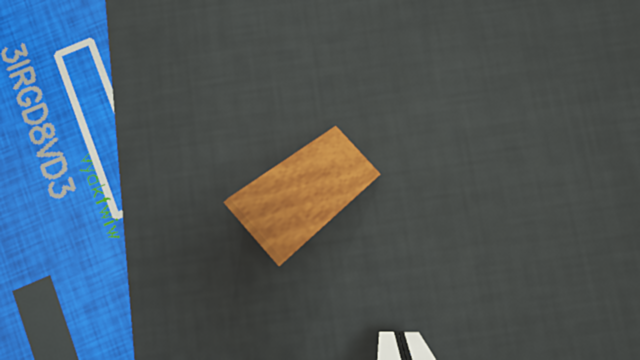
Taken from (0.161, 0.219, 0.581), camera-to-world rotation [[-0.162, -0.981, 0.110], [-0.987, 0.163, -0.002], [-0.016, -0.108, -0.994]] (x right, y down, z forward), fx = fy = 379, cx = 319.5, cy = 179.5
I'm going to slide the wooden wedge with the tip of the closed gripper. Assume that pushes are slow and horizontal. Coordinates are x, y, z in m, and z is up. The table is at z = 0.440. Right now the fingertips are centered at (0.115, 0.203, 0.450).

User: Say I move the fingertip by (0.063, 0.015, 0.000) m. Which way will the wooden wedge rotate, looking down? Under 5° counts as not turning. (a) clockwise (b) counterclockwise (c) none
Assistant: b

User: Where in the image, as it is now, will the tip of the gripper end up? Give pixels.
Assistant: (321, 169)

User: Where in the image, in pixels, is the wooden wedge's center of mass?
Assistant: (298, 200)

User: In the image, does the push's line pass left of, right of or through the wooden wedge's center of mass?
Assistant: Right of it

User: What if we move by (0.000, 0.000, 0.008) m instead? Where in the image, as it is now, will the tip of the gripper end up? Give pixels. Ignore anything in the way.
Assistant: (400, 358)
